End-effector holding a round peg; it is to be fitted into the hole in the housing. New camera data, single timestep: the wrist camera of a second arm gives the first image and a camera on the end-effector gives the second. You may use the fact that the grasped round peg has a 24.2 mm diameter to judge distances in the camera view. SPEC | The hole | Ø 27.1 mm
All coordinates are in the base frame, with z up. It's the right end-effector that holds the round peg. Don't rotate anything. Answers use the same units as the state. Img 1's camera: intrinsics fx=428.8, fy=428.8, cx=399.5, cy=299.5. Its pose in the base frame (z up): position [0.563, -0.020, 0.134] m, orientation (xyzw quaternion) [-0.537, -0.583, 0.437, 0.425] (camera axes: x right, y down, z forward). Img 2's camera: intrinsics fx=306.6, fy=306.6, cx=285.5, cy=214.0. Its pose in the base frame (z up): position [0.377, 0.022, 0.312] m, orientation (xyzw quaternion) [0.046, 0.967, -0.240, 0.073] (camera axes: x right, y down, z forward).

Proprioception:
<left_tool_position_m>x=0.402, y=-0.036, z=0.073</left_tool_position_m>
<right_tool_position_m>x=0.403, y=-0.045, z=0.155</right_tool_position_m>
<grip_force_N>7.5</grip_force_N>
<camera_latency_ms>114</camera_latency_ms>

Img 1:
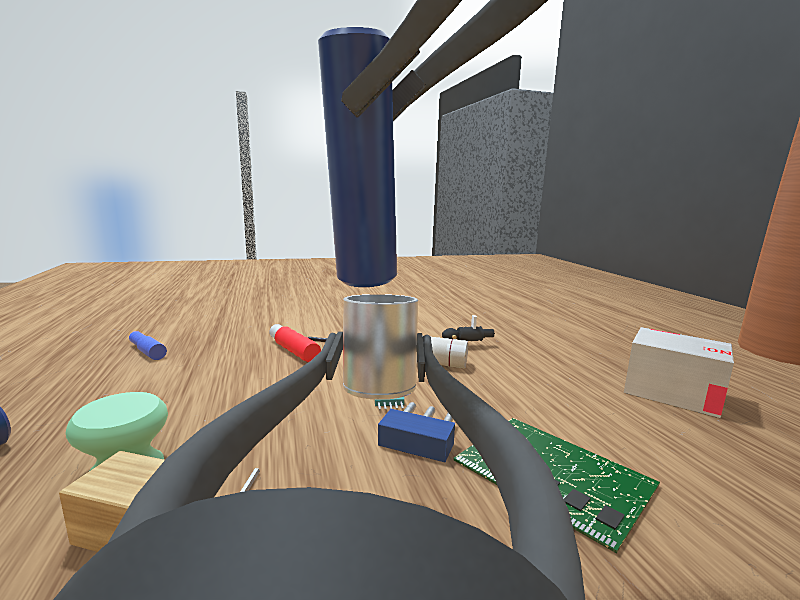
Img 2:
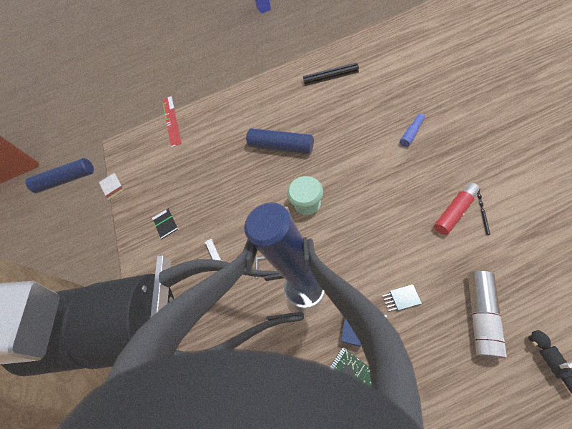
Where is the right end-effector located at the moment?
x=0.403, y=-0.045, z=0.155
